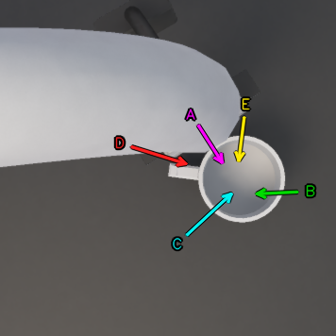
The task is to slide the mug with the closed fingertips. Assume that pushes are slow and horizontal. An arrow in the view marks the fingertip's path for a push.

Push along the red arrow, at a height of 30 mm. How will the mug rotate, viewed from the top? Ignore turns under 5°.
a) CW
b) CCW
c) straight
c
